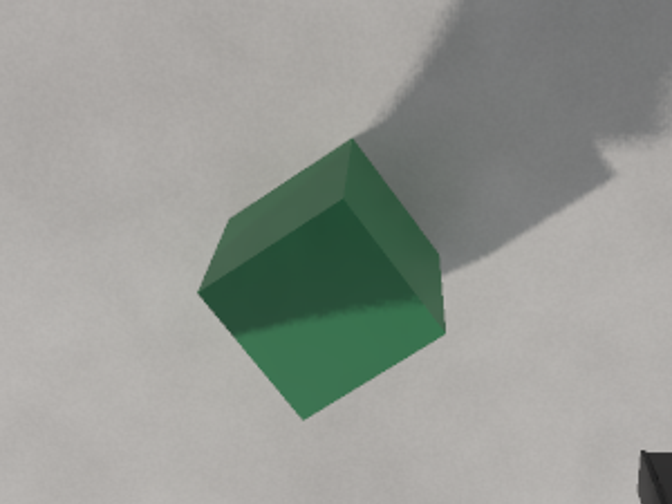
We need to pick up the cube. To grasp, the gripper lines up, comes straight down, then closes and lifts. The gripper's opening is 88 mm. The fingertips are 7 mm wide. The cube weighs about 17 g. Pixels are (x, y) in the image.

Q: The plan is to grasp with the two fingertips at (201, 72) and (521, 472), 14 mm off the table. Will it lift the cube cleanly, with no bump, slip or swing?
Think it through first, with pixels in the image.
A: Way in: clear.
The fingers overlap it by 13 mm from their tips.
Width at the pads: 26 mm
Once gripped, the pads press on it head-on.
Weight: about 17 g
Center of mass: (329, 272), 4 mm horizontally from the middle of where it's gripped
The pads can hold that.
Answer: Yes
